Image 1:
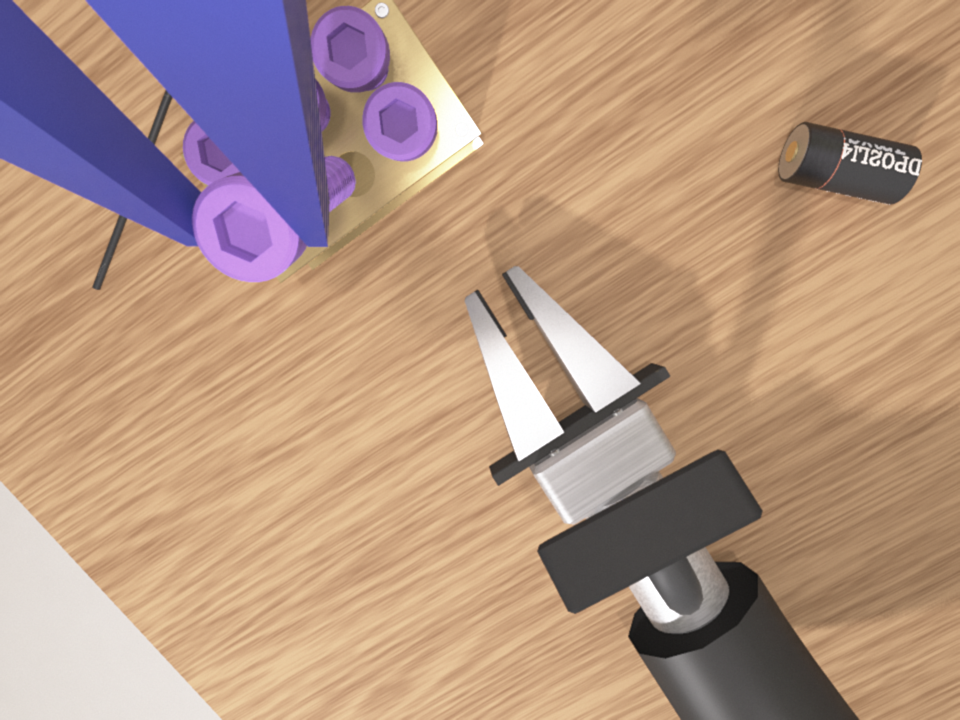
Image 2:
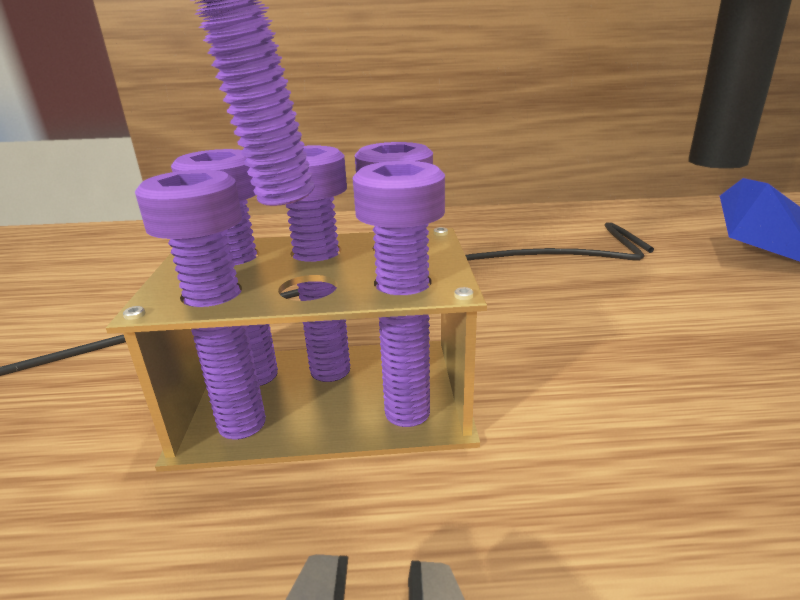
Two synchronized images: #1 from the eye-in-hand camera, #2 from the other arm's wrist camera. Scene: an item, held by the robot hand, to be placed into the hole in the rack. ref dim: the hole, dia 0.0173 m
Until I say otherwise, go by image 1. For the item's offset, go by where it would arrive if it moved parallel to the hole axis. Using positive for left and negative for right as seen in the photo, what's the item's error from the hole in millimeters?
+1 mm
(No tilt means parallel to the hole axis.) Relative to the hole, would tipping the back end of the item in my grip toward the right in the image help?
Yes
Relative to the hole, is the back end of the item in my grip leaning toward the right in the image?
No
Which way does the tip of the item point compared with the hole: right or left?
Right
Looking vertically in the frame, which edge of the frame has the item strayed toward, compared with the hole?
The bottom edge
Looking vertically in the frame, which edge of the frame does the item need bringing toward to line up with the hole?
The top edge
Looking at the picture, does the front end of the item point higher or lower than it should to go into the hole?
higher
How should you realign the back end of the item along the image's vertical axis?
Tilt it up
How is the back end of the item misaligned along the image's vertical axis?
Tilted down
